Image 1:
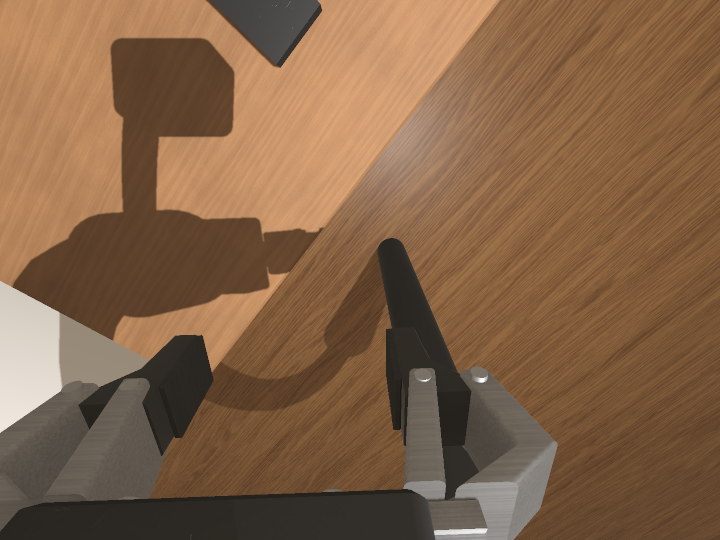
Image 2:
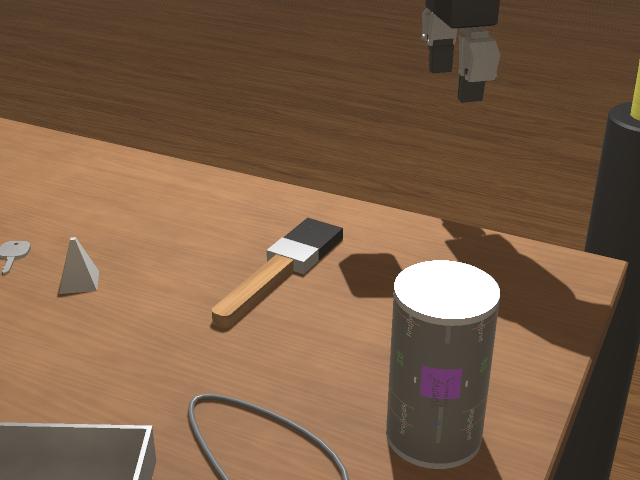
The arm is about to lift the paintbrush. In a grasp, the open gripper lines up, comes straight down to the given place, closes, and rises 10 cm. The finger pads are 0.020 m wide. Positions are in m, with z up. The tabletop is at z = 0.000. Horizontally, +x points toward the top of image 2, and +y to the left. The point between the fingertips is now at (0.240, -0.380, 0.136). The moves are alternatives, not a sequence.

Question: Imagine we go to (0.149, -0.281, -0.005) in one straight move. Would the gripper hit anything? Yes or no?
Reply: Yes

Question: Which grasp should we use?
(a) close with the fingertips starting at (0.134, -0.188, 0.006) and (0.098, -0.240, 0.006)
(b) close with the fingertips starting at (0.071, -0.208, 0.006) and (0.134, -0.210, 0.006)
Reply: (a)

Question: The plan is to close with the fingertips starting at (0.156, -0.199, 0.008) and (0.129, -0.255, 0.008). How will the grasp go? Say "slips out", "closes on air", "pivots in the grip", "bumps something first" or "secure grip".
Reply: secure grip

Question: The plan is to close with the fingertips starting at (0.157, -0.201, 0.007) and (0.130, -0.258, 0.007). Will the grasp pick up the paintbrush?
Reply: Yes

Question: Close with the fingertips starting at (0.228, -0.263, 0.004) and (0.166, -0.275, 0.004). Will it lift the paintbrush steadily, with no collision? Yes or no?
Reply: No

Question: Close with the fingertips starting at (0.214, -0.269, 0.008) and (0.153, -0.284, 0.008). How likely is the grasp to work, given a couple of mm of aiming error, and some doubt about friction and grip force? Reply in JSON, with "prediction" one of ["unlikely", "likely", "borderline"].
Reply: {"prediction": "unlikely"}

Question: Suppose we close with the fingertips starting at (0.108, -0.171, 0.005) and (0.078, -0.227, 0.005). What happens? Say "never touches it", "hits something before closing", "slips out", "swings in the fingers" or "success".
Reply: success

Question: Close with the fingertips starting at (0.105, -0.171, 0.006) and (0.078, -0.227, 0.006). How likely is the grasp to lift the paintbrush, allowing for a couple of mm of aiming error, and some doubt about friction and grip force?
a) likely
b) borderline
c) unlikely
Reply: a

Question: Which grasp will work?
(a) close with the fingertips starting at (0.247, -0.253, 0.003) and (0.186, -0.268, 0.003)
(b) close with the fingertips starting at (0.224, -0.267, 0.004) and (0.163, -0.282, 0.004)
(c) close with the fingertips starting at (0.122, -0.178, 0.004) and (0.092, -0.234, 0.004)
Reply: (c)
